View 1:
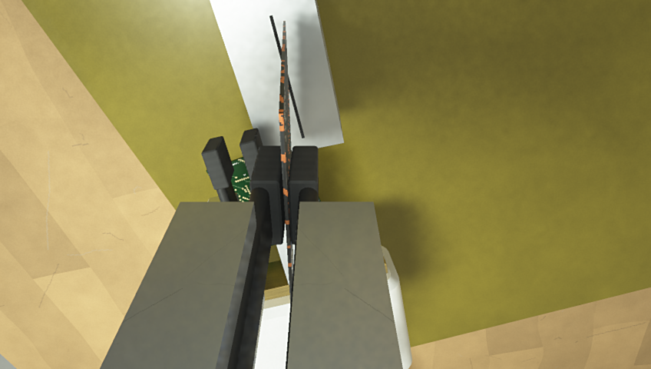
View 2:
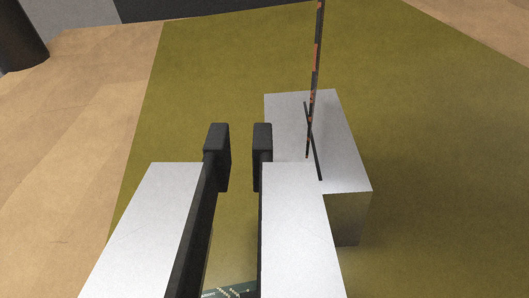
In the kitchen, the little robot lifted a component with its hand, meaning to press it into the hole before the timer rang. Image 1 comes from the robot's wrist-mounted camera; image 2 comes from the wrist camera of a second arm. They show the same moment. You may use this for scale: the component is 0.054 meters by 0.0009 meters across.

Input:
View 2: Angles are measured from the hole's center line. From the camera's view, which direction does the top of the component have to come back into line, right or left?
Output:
Left
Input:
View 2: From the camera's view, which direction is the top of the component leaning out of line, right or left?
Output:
Right
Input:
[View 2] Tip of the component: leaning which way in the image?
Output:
Left
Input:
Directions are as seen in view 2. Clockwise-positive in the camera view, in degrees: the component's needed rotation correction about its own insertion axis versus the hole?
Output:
-12°
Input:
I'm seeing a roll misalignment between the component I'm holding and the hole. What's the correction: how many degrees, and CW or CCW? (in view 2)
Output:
12° CCW
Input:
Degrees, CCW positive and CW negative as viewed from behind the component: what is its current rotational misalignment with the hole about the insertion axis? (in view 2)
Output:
-12°
